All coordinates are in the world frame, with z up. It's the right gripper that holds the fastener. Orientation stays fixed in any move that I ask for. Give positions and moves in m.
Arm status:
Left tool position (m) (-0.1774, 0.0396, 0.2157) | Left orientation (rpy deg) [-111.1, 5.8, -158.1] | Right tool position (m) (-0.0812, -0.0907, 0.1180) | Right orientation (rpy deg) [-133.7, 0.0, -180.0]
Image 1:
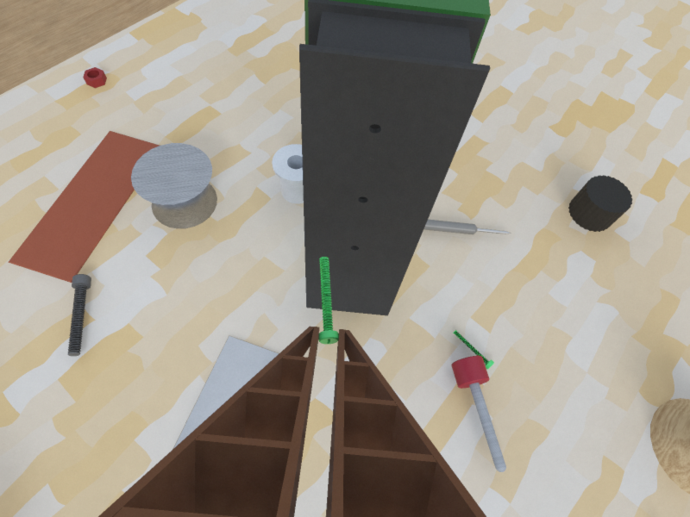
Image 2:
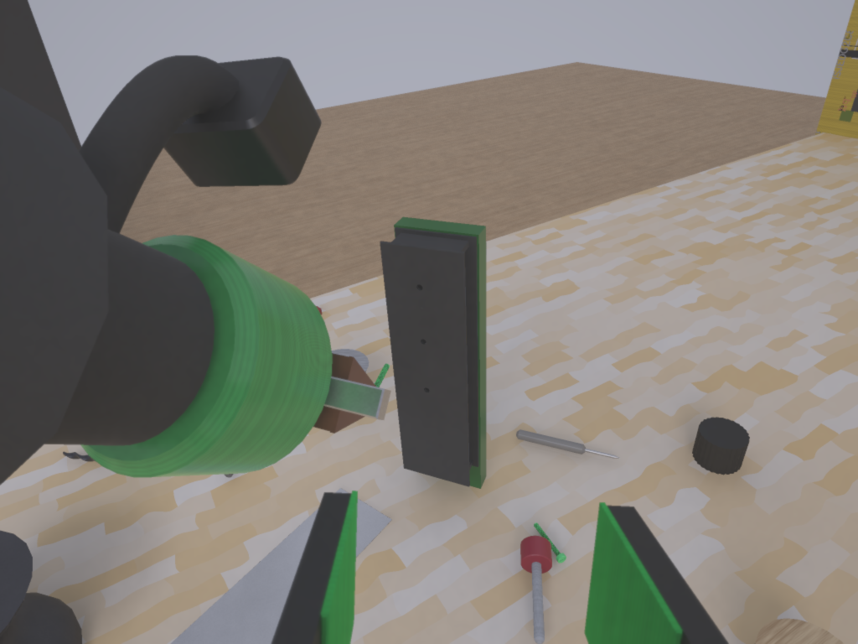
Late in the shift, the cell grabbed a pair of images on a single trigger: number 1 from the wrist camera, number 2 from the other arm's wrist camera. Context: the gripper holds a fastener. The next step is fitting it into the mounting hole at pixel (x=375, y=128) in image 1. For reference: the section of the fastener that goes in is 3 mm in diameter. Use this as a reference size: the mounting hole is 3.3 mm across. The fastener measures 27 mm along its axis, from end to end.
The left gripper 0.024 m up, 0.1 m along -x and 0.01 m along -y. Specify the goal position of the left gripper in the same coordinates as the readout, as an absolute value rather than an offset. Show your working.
Now at (-0.1774, 0.0396, 0.2157)
Move by (-0.1000, -0.0100, 0.0240)
x: -0.1774 - 0.1000 = -0.2774
y: 0.0396 - 0.0100 = 0.0296
z: 0.2157 + 0.0240 = 0.2397
Answer: (-0.2774, 0.0296, 0.2397)
